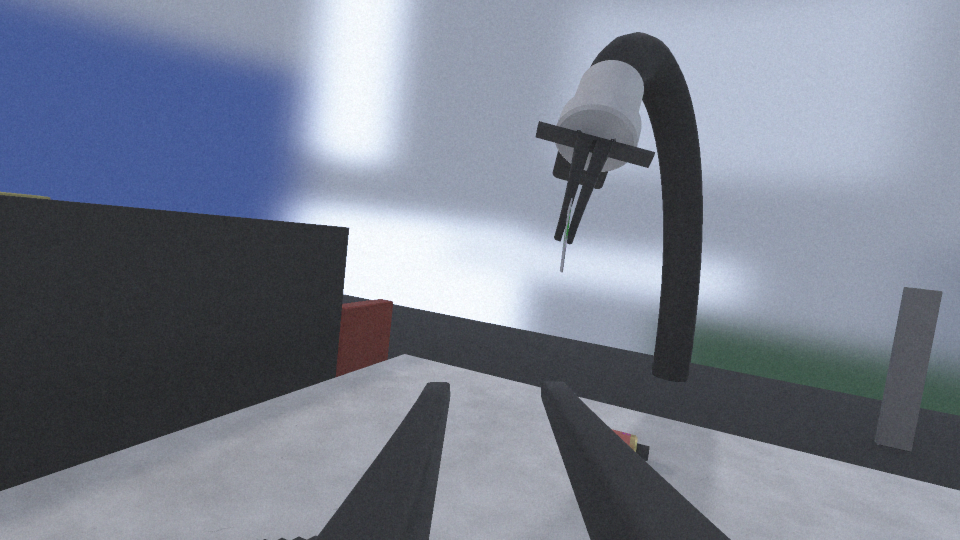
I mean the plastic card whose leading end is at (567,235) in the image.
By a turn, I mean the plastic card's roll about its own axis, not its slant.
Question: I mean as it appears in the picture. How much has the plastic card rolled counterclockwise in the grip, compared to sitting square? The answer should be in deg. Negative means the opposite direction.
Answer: +10.5

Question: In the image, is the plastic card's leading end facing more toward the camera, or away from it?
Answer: toward

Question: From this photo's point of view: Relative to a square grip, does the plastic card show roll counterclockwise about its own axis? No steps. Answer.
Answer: yes
